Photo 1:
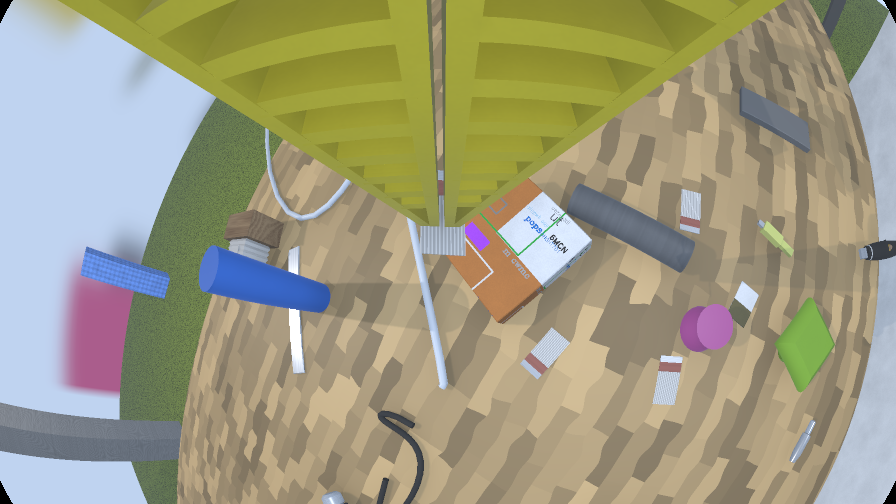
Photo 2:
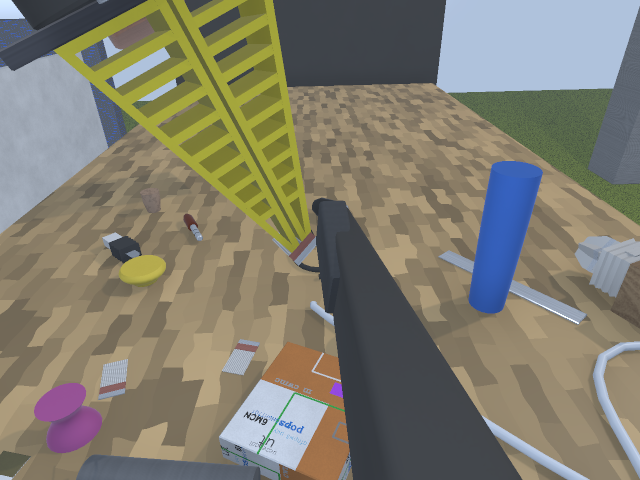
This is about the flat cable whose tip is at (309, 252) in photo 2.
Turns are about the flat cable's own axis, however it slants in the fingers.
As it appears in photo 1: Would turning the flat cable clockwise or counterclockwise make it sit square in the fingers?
Counterclockwise
